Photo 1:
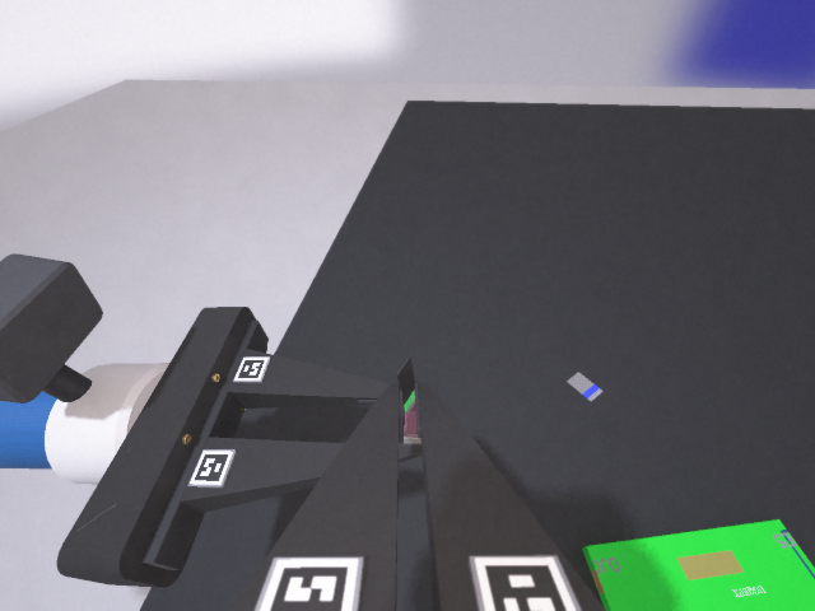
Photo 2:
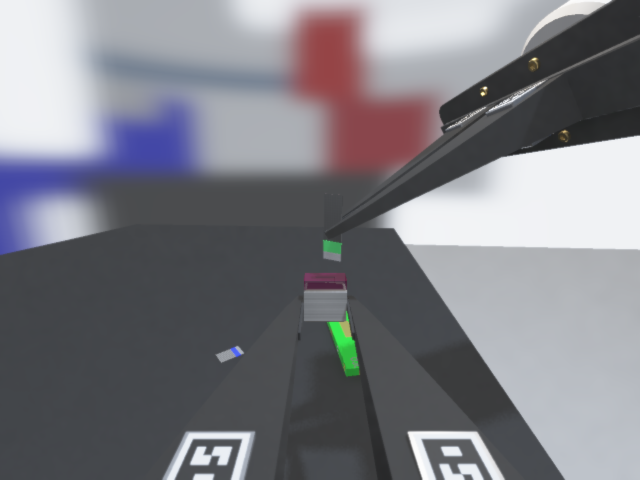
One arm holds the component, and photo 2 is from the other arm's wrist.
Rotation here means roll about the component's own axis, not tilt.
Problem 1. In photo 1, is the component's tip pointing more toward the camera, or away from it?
Away
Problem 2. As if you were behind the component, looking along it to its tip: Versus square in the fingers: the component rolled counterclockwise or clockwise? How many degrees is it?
32° clockwise
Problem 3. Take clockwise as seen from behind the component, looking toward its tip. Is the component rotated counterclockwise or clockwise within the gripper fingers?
Clockwise
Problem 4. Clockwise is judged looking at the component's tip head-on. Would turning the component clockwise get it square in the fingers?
Yes
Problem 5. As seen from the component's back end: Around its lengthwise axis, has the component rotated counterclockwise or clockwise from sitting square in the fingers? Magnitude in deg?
32° clockwise
